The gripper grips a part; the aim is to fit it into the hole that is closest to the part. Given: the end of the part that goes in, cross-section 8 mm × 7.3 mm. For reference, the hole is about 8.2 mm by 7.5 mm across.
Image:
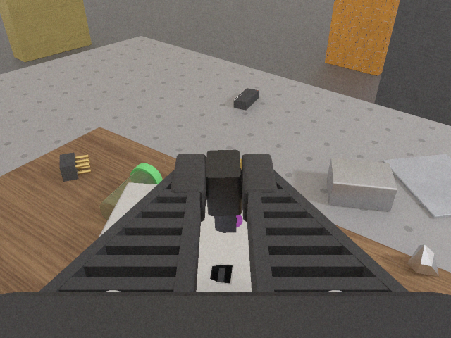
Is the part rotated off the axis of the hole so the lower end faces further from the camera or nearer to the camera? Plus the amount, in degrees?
9 degrees further

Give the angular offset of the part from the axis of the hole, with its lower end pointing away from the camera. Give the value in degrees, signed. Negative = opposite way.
9

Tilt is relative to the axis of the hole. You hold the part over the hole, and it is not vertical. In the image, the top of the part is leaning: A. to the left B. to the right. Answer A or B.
A

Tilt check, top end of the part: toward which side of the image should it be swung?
Right

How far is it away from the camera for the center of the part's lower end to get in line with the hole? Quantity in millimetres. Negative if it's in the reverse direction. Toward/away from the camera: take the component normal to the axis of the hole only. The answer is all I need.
-6

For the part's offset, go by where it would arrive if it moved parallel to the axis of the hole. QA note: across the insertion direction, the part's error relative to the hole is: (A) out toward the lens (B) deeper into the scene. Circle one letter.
B

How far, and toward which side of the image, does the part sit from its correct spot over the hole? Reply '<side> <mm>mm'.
right 2mm

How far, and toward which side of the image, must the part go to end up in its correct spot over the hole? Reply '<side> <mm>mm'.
left 2mm
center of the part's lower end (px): (225, 224)
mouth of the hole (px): (221, 273)
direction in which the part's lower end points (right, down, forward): [0.03, 0.72, 0.69]
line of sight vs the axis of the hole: 40 degrees

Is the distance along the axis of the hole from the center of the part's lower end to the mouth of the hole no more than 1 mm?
no
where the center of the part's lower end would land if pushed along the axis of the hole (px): (225, 260)
